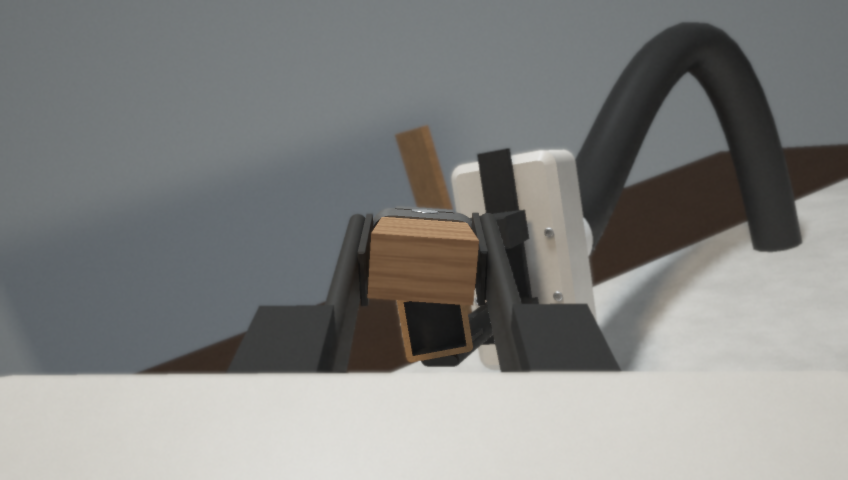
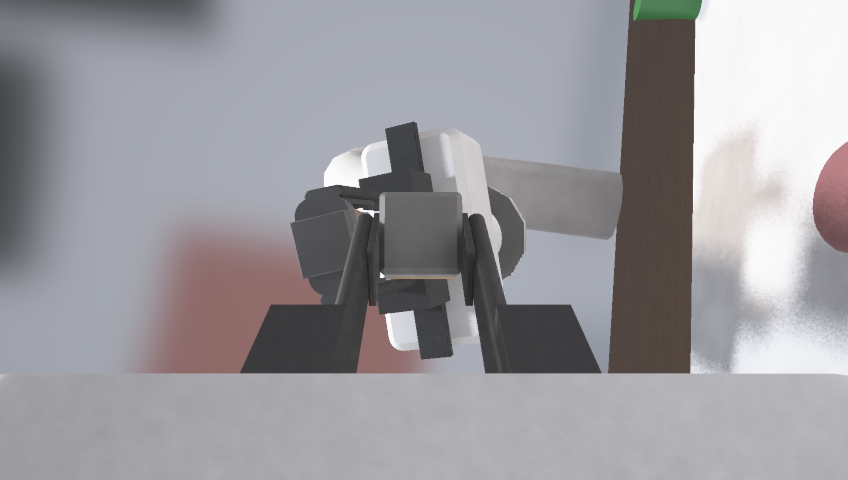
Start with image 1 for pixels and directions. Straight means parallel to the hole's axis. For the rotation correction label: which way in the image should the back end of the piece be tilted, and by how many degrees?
Right, 5°
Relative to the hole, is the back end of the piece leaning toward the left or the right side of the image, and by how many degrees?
Toward the left side, 5 degrees
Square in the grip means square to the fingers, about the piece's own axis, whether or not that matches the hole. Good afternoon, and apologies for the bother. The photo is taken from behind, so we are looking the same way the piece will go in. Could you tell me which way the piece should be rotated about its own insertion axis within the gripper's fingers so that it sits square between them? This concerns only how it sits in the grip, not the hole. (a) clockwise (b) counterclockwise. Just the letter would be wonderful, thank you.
b
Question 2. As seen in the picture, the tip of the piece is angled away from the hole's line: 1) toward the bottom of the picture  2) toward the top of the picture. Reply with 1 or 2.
2
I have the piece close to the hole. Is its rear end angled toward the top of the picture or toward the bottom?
Bottom
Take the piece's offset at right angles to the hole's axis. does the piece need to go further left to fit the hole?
no
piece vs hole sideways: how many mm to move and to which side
4.9 mm, right
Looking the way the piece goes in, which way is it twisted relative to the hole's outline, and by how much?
Clockwise, 13°
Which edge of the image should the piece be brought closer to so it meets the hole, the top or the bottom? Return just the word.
bottom
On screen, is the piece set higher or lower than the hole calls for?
higher
